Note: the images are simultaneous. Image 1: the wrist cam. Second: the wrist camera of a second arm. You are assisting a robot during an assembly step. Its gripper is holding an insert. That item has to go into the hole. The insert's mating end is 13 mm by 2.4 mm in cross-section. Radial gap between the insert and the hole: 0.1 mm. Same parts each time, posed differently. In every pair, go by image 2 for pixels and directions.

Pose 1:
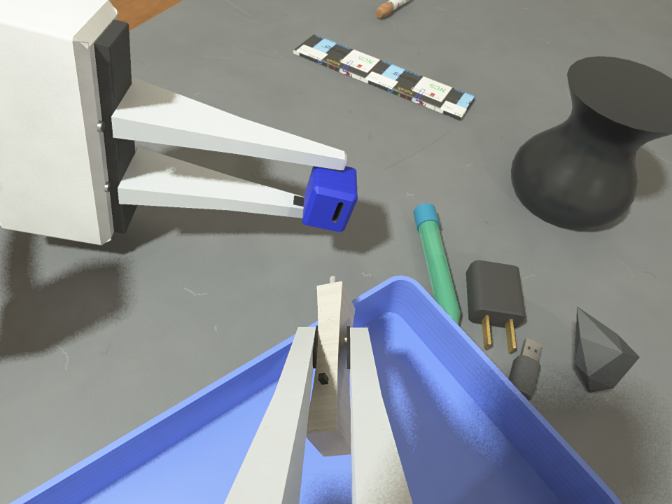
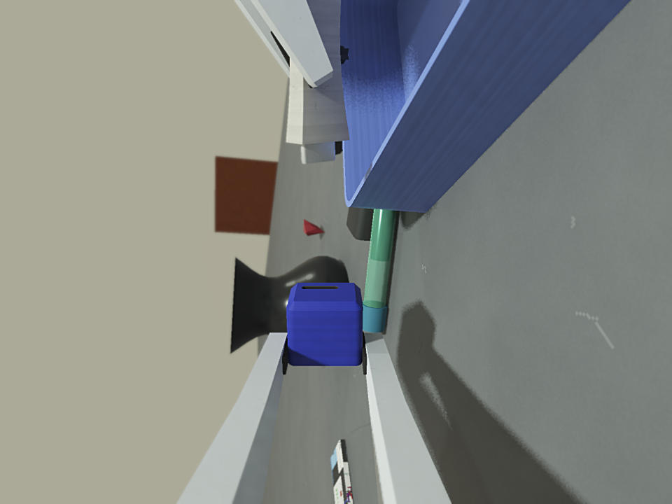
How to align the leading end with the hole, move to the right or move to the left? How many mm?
0 mm
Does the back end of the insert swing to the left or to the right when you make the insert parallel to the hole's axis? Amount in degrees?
1° right
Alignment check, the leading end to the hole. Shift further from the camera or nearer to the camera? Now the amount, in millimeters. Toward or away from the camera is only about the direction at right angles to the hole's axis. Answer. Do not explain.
0 mm
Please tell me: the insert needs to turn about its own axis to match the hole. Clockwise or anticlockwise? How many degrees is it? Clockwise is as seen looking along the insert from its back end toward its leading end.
34° clockwise

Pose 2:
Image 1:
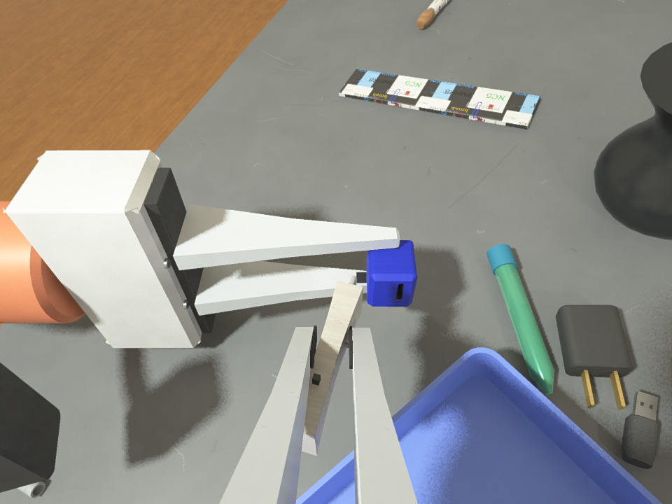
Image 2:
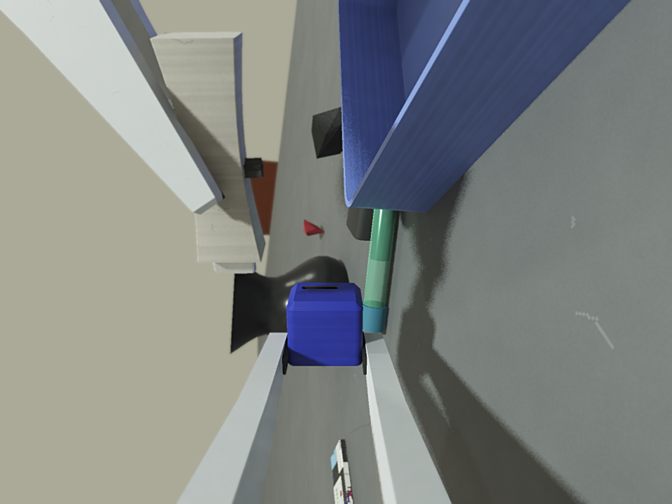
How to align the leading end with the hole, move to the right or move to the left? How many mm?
28 mm right
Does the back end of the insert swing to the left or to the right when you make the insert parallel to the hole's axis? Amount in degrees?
3° right
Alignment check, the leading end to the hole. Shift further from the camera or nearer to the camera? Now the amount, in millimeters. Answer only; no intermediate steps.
19 mm further
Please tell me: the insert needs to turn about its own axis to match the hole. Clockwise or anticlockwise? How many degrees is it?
0°

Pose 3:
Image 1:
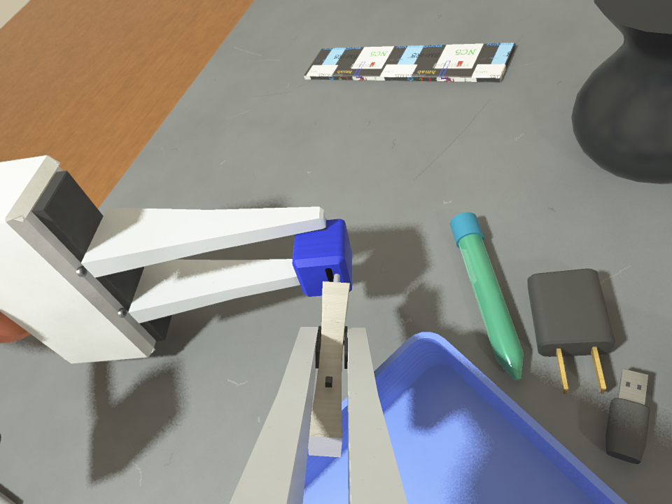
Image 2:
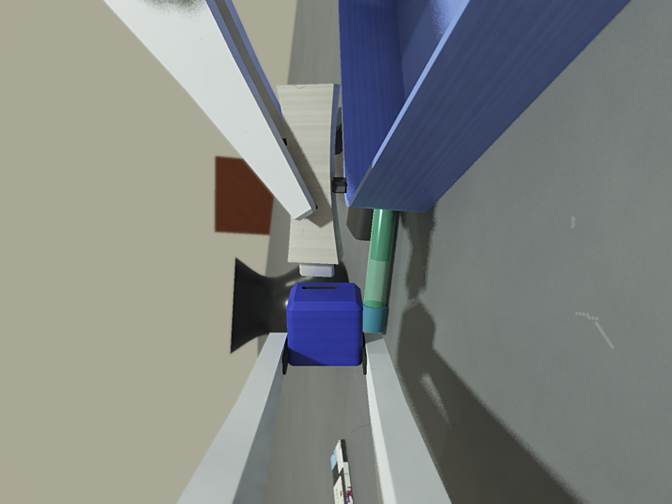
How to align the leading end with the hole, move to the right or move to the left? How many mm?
1 mm right
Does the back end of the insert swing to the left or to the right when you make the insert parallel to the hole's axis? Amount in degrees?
2° right
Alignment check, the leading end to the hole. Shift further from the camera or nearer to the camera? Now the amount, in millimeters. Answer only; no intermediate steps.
3 mm nearer
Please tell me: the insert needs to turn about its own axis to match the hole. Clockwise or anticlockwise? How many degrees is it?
11° anticlockwise

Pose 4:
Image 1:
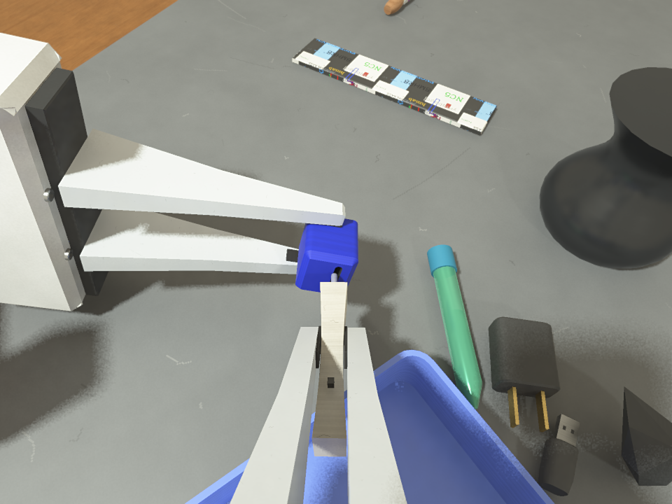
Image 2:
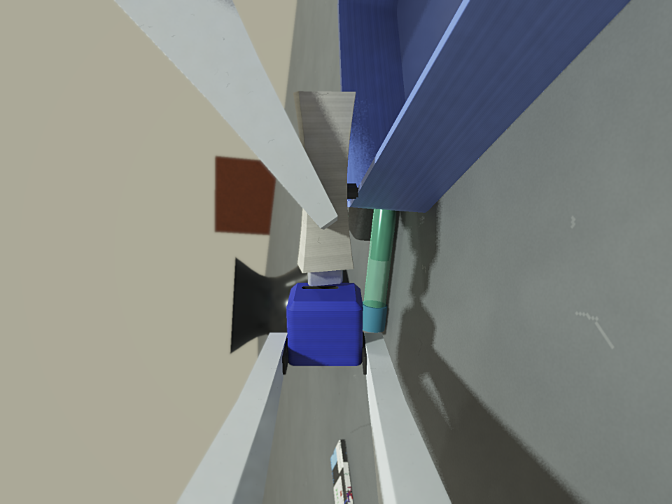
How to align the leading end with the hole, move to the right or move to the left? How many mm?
2 mm left
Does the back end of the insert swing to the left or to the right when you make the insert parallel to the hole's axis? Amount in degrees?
0°
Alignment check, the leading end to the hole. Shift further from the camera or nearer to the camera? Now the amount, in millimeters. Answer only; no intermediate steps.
0 mm
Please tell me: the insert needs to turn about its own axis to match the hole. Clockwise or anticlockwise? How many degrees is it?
14° clockwise

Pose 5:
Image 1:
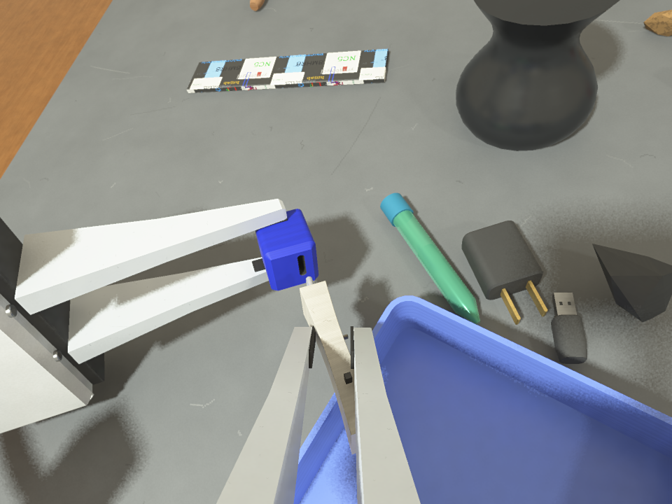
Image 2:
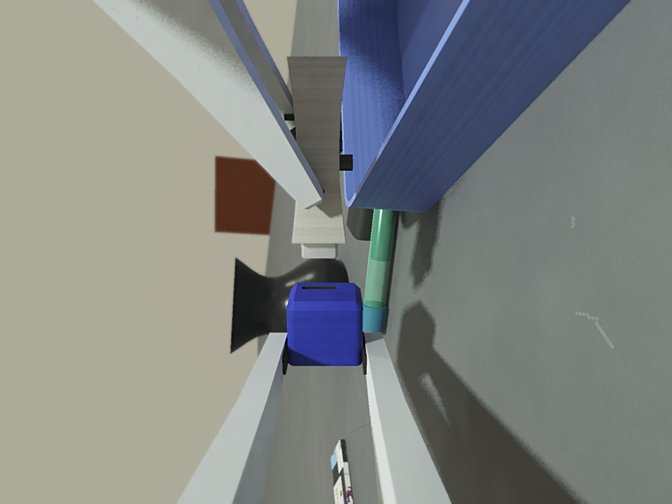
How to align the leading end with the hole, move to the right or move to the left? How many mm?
0 mm
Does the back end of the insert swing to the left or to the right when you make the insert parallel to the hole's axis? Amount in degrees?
0°
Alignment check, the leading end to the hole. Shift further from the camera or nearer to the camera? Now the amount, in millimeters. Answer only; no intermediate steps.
0 mm
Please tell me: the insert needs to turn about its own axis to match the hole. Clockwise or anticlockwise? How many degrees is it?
0°

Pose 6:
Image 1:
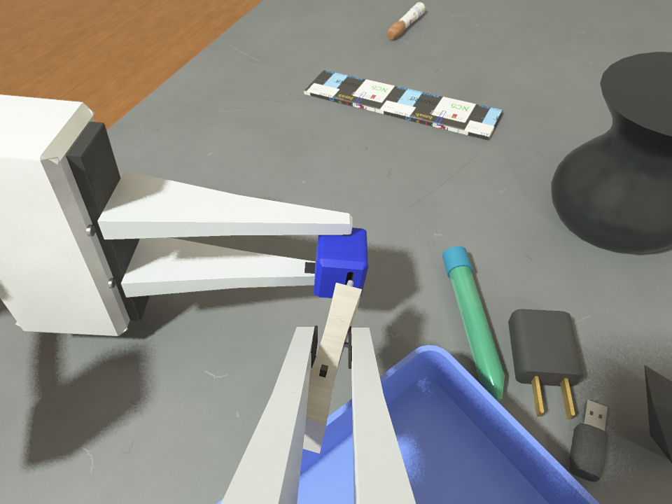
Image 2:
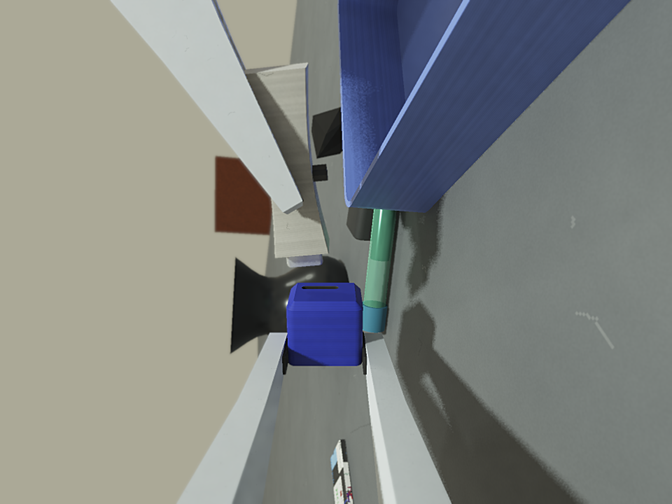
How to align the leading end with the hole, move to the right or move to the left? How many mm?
5 mm right
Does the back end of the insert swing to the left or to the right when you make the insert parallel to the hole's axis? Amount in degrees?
6° right
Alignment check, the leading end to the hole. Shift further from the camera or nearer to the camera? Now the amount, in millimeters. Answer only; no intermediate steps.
0 mm
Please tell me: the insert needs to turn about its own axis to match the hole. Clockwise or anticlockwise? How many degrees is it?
1° anticlockwise
